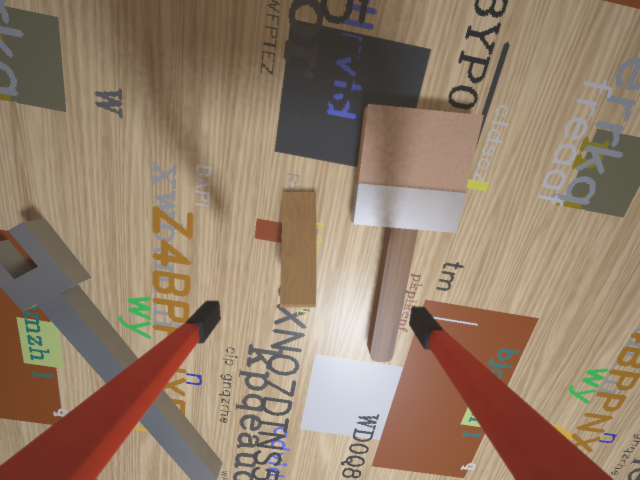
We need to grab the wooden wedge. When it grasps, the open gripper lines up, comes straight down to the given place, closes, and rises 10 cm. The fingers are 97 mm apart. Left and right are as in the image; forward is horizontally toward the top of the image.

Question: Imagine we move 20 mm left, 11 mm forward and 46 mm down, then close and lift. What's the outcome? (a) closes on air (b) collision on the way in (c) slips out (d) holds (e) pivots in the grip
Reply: d

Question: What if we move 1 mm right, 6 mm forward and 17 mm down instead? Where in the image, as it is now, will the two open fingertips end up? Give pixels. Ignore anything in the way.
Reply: (232, 284) and (400, 289)

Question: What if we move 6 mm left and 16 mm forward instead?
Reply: (204, 281) and (399, 287)

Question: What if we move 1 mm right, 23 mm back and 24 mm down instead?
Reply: (241, 322) and (393, 326)

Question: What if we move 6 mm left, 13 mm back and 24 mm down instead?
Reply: (228, 308) and (383, 312)
